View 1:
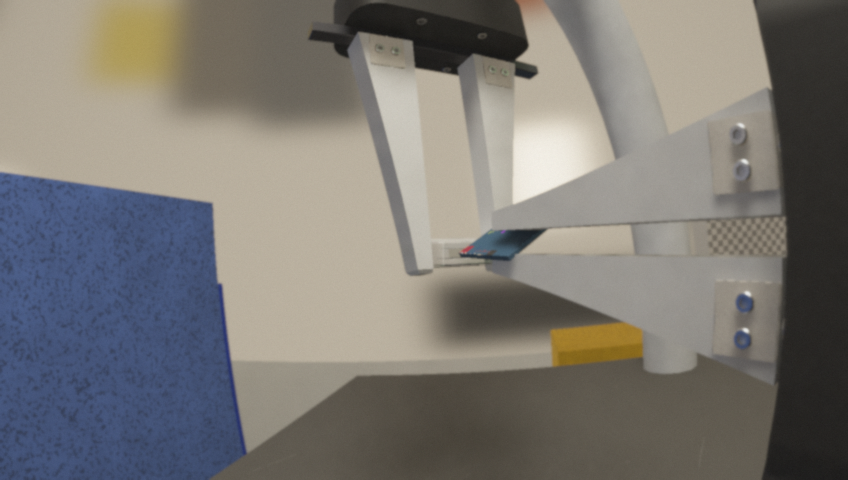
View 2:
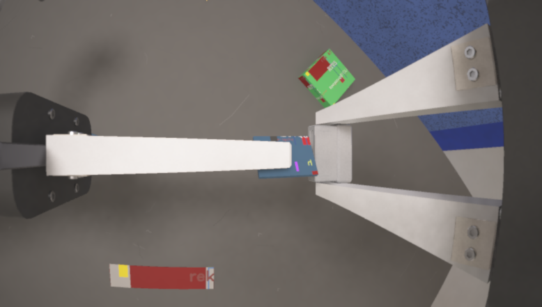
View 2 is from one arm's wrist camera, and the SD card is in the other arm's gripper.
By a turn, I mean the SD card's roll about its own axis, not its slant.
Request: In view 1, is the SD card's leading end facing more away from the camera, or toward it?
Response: away
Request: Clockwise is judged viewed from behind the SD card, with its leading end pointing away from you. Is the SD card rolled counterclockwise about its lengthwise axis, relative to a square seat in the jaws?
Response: yes
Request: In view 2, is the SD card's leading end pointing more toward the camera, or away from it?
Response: away
